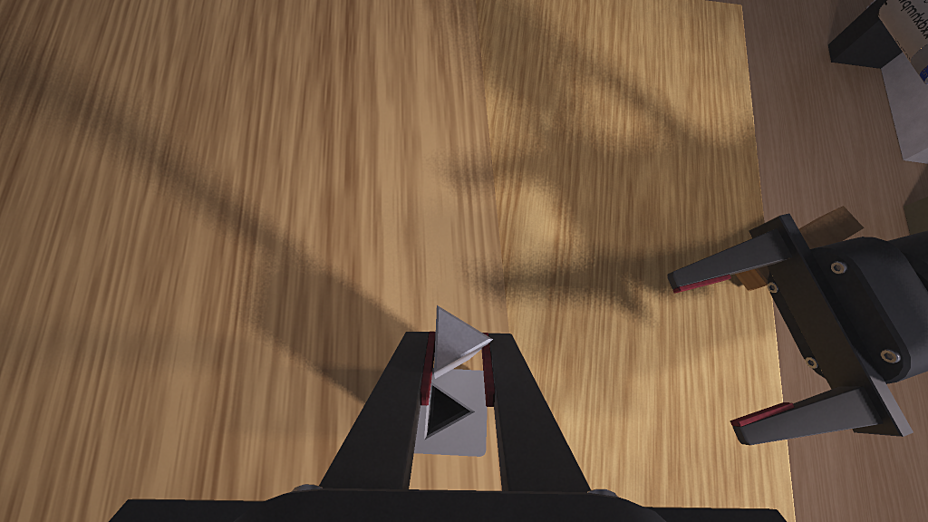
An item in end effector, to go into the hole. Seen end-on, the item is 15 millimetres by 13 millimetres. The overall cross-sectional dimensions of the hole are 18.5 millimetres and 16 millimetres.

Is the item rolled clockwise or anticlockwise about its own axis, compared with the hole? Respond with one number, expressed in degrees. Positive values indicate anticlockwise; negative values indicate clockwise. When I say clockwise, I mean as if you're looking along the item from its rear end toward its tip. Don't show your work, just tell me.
2
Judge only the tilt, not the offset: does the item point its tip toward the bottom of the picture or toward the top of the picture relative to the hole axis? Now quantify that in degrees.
0 deg
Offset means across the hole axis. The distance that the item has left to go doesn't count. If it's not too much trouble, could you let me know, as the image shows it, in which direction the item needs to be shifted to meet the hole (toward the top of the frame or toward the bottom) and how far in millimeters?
Toward the bottom of the frame, 18.7 mm
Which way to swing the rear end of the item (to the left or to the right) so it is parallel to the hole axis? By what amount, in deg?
3 deg left
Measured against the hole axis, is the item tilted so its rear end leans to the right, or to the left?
right
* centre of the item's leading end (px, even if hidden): [446, 359]
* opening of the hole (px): [442, 410]
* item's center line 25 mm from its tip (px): [448, 354]
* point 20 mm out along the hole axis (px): [440, 413]
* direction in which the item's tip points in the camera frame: [-0.07, 0.31, 0.95]
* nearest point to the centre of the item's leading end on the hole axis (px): [442, 410]
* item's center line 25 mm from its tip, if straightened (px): [444, 353]
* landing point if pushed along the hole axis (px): [447, 359]
